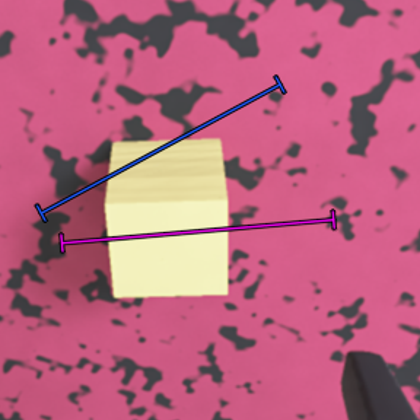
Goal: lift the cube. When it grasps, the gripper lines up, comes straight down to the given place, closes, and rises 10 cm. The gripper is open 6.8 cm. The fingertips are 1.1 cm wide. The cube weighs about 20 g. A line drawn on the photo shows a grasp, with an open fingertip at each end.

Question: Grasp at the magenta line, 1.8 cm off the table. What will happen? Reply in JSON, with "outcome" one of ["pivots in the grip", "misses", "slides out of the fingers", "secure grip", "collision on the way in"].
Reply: {"outcome": "secure grip"}
